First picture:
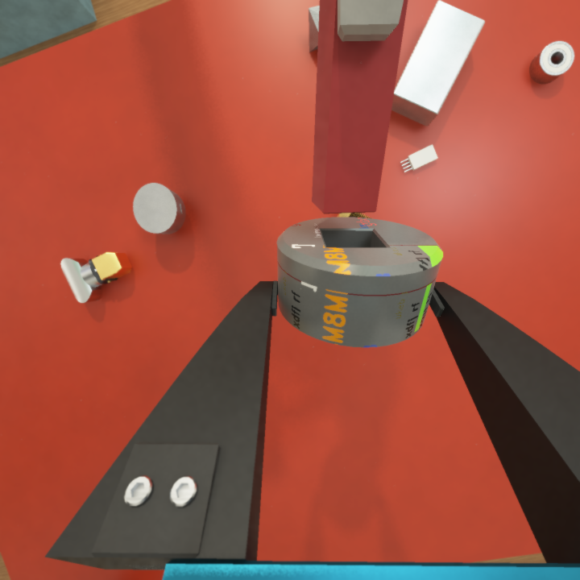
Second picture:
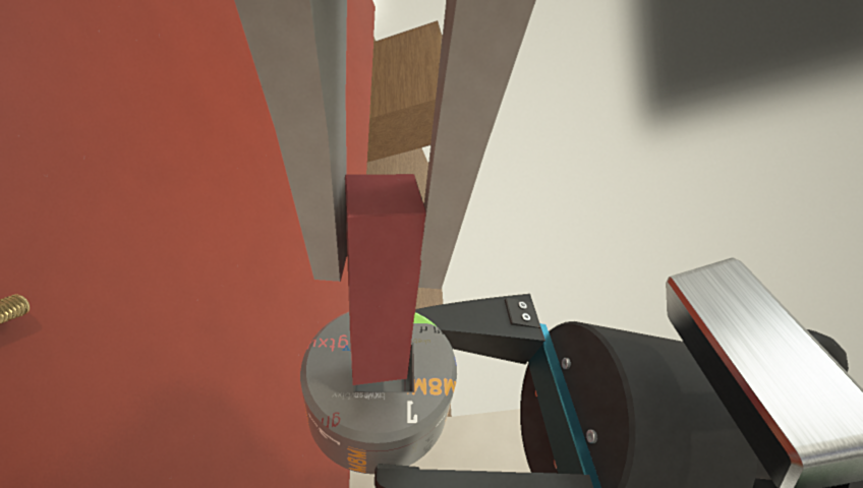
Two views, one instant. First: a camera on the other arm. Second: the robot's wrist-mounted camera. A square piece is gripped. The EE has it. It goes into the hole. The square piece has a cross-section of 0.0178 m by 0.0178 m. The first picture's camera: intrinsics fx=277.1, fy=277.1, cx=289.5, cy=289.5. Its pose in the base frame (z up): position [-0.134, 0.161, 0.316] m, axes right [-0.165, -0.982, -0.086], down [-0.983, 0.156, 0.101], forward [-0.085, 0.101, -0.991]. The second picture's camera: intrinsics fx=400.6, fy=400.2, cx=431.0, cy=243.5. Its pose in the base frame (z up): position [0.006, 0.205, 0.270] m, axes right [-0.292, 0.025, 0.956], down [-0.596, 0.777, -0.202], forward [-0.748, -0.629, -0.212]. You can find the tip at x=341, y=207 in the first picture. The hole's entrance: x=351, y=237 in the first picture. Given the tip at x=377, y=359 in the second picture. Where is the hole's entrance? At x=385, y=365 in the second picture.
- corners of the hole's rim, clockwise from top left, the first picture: x=321, y=228, x=372, y=229, x=388, y=247, x=326, y=246
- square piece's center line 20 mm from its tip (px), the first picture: x=347, y=143
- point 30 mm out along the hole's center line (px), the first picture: x=362, y=143
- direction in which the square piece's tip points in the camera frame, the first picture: [0.00, 0.87, 0.49]
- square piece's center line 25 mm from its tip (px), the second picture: x=379, y=312
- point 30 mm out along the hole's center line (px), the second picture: x=388, y=313
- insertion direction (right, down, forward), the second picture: [-0.11, 0.76, 0.64]
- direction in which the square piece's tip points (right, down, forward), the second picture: [-0.11, 0.76, 0.64]
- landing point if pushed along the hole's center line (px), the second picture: x=376, y=375
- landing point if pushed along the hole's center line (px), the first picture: x=339, y=234
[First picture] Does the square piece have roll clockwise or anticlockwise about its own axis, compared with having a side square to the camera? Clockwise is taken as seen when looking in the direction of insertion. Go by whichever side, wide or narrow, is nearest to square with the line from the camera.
anticlockwise
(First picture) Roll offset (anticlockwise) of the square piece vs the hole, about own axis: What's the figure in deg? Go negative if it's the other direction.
+8
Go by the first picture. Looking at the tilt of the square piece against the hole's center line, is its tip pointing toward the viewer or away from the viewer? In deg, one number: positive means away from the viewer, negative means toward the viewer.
0
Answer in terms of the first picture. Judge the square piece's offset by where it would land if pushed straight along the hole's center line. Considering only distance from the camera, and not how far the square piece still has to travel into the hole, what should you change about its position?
Move it closer to the camera
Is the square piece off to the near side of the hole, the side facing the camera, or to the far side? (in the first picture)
far
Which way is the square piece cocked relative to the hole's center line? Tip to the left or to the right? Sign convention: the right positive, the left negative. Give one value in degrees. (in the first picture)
0
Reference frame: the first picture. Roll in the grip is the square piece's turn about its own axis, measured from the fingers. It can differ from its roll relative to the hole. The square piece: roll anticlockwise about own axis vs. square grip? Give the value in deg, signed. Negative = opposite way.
+12
